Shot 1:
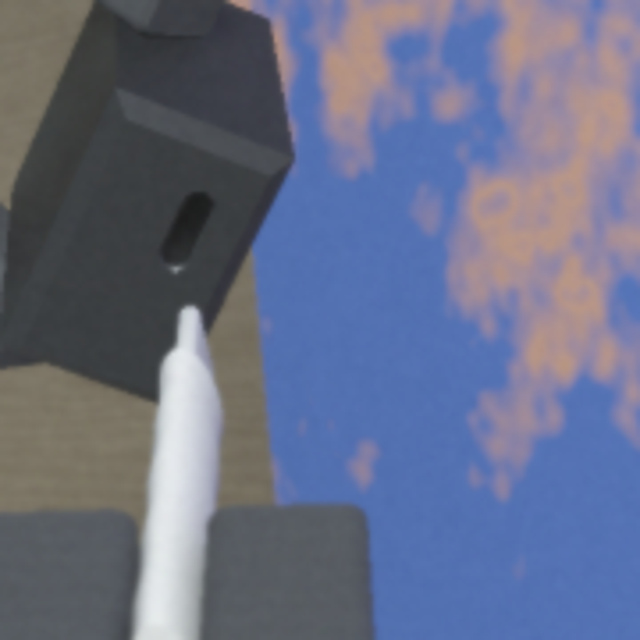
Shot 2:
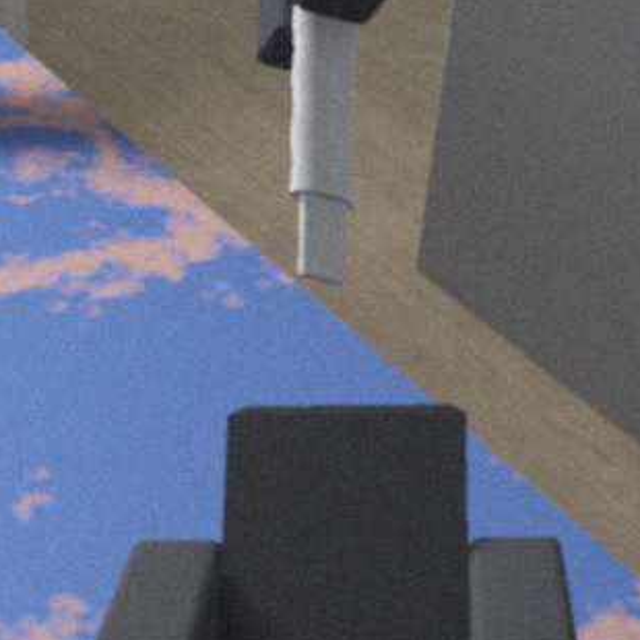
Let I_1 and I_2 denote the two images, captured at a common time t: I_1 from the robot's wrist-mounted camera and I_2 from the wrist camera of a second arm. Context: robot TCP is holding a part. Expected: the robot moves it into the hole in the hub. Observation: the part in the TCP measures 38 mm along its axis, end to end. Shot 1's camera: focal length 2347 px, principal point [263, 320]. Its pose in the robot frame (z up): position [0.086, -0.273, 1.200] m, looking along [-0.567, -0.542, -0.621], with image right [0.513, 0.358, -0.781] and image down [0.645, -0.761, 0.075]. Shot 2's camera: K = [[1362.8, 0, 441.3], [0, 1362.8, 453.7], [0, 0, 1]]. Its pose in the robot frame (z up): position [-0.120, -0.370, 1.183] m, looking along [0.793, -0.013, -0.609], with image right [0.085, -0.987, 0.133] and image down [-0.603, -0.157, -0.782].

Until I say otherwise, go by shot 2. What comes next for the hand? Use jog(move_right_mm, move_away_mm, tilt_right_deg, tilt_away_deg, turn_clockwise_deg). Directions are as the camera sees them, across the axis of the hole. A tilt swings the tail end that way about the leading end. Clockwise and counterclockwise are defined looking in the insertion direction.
jog(0.0, -0.1, 0, 4, 36)
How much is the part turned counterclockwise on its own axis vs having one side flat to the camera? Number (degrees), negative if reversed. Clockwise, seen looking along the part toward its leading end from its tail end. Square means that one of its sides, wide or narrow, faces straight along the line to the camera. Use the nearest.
31
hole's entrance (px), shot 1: [187, 231]
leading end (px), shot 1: [196, 341]
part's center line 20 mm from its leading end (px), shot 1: [183, 496]
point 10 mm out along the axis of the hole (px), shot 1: [191, 295]
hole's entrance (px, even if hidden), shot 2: [318, 431]
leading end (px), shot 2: [321, 279]
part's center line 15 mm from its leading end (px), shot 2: [323, 145]
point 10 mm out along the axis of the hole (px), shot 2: [320, 338]
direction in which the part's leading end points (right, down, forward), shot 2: [0.01, 0.97, -0.25]
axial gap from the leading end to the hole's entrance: 16.5 mm
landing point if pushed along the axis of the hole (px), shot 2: [318, 432]
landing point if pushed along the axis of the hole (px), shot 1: [188, 232]
